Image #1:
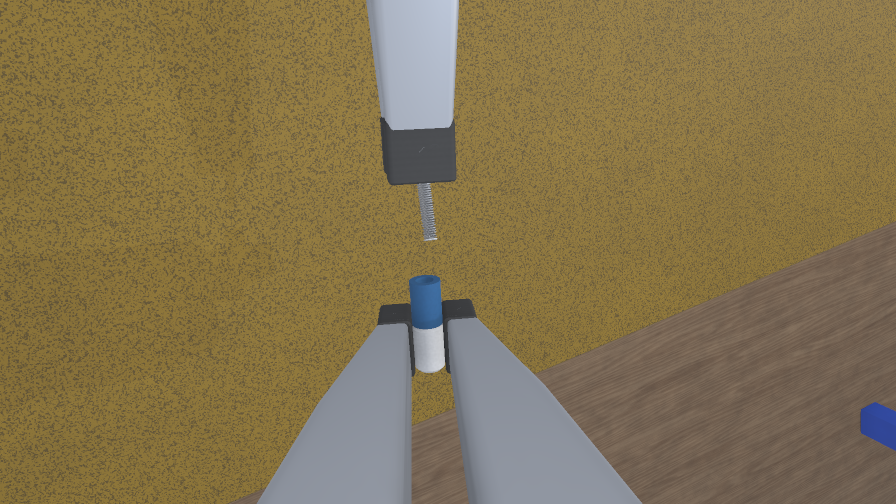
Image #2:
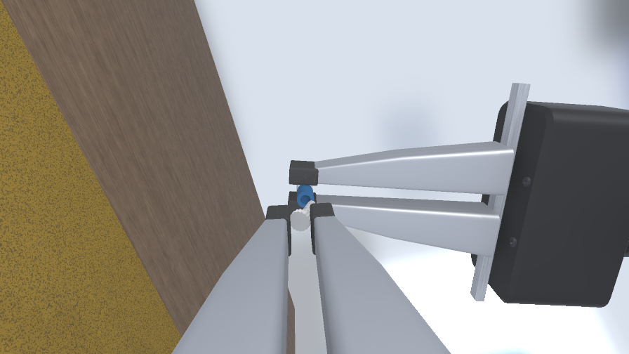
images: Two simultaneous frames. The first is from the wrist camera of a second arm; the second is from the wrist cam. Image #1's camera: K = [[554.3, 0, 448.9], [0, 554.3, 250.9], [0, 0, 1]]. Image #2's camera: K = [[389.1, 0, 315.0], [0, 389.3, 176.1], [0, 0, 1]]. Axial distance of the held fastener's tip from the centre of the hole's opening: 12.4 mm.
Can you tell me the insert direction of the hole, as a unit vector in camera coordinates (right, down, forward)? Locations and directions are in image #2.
[-0.05, -0.28, 0.96]
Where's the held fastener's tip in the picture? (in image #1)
[430, 240]
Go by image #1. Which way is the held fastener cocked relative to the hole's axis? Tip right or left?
right
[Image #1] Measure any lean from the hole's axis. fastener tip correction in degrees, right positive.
-3
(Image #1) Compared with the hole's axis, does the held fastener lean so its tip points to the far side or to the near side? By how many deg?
near side, 18°
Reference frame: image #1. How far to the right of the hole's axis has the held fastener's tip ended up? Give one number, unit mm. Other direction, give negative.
2
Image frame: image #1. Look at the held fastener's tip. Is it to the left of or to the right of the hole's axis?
right
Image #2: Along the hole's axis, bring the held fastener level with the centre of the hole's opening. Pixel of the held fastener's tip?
[310, 195]
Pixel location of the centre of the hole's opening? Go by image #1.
[424, 280]
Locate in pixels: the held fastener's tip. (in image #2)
[311, 204]
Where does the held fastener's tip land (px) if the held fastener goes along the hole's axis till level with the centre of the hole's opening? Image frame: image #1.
[433, 282]
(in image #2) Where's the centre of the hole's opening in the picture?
[305, 199]
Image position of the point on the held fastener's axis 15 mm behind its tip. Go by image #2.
[302, 216]
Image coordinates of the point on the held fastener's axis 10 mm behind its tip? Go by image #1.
[426, 204]
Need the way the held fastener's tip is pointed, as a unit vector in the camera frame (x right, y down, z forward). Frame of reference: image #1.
[0.12, 0.99, -0.02]
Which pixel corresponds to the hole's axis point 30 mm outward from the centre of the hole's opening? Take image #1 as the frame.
[417, 175]
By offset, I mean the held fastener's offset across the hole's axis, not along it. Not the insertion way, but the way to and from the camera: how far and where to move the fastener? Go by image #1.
3 mm farther from the camera
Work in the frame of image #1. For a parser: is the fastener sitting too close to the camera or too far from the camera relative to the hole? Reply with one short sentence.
It is too close to the camera.
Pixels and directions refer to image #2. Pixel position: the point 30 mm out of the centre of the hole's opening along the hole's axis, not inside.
[307, 222]
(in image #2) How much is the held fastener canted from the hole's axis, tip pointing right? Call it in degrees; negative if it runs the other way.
18
